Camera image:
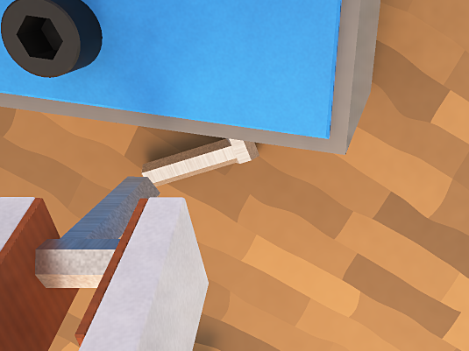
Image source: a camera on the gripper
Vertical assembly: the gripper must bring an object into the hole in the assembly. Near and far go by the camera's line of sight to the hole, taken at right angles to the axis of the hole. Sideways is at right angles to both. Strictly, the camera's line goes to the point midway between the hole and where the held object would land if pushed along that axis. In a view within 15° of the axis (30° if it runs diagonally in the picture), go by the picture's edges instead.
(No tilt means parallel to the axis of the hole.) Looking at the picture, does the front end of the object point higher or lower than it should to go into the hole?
higher
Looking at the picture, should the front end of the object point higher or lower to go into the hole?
lower
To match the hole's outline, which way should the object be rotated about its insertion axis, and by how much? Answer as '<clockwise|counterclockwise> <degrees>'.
clockwise 8
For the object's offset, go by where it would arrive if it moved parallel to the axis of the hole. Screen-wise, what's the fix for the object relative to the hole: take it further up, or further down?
Take it further up on the screen.
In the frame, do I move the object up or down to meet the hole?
up
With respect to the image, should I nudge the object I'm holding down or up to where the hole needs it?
up
